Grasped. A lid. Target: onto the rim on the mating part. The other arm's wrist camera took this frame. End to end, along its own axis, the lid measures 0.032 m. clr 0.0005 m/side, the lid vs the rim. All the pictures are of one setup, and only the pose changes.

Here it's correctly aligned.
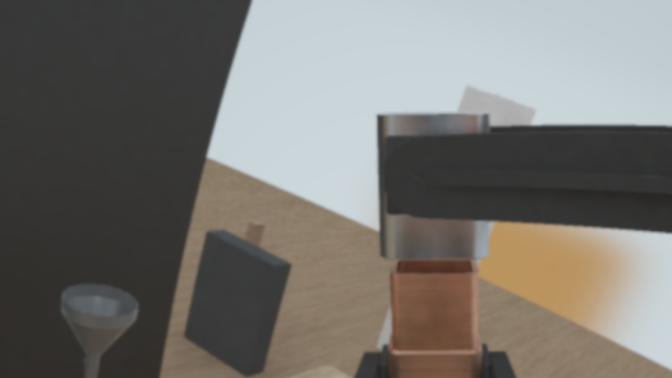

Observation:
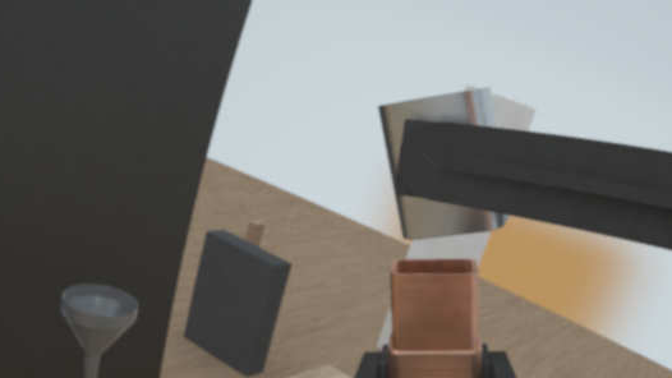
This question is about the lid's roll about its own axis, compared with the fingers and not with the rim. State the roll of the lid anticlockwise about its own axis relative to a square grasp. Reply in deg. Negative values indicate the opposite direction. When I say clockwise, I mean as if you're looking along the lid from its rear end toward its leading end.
-15
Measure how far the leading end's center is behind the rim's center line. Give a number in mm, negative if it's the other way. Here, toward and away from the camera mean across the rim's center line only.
+6.8
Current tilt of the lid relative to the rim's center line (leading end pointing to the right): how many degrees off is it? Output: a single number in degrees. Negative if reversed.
+9
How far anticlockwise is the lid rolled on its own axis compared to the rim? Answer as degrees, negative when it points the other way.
-14
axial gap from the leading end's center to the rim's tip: 8.1 mm

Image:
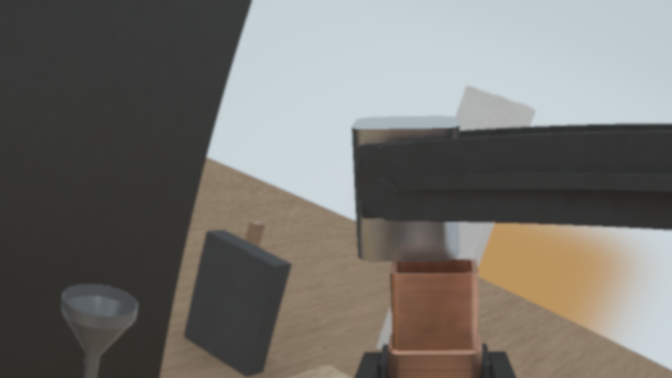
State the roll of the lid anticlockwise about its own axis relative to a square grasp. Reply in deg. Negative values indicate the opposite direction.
0
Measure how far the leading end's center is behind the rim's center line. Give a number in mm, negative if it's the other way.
+10.6
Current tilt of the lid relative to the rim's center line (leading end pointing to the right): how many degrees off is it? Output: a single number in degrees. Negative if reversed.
0
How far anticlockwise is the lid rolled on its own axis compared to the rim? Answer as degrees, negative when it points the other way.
0
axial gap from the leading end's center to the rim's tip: 1.7 mm
